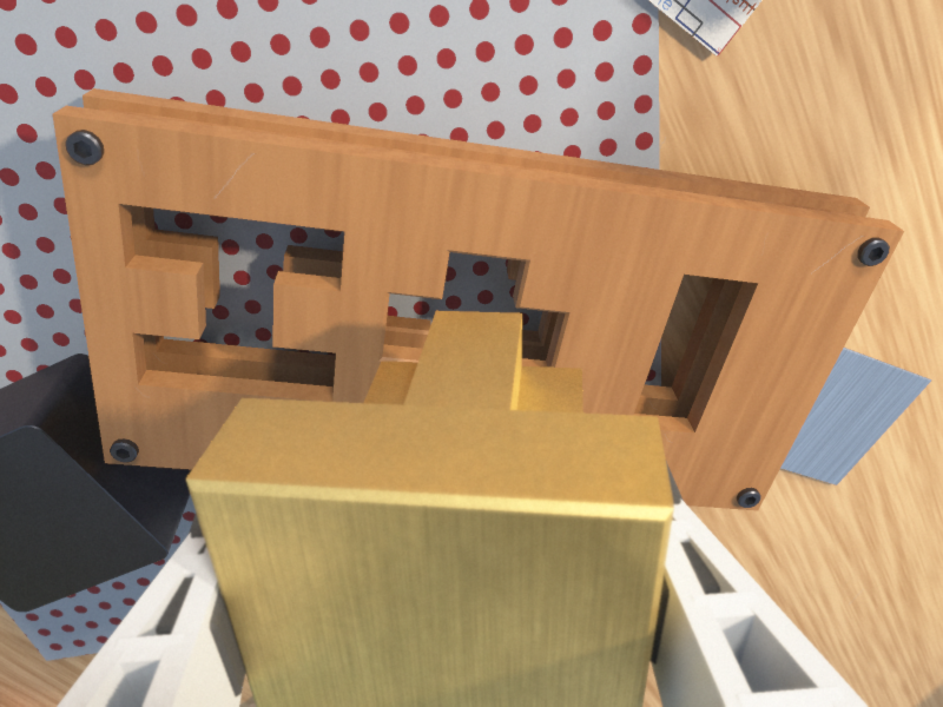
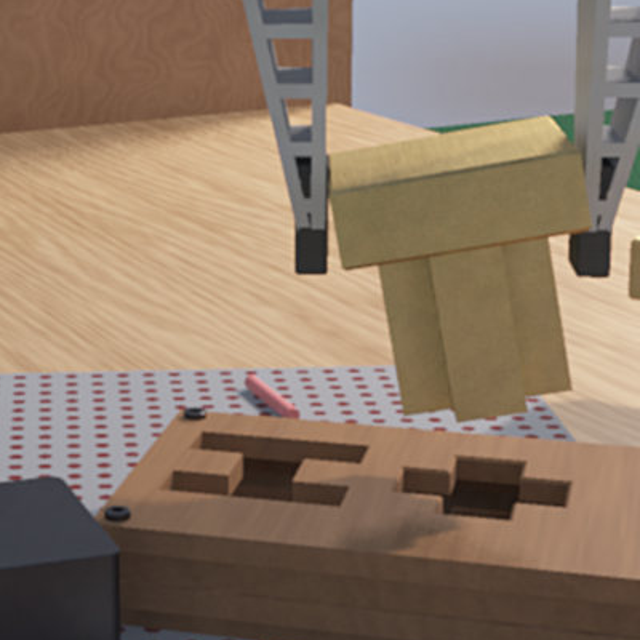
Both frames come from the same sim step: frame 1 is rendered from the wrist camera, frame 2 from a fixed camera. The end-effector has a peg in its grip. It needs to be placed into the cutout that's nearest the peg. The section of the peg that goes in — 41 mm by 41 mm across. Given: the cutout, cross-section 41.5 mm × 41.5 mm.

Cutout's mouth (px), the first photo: (473, 337)
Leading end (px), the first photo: (481, 398)
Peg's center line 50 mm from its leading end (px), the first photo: (445, 588)
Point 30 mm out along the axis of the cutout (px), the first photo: (483, 415)
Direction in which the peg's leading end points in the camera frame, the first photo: [0.12, -0.51, 0.85]
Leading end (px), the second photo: (484, 394)
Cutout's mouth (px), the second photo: (481, 486)
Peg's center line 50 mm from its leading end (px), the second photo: (452, 198)
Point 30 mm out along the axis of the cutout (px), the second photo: (485, 372)
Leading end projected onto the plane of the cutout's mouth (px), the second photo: (481, 486)
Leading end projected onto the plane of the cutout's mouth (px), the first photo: (473, 337)
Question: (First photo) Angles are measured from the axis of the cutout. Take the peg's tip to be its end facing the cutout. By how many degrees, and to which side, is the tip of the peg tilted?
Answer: 10° to the right
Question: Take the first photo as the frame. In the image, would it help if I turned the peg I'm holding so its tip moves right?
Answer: No
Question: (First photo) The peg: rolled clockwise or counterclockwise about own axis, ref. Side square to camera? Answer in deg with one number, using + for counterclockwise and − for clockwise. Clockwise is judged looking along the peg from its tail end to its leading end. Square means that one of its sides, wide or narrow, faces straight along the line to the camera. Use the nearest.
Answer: 10
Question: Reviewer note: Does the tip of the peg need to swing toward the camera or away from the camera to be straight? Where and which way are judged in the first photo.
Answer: The tip needs to swing 3° toward the camera.
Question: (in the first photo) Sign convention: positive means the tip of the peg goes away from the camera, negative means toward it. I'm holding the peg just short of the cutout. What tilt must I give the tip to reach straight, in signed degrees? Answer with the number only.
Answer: -3
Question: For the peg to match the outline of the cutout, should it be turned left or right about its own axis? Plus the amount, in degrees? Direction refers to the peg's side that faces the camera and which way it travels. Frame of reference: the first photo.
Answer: Right, 11°
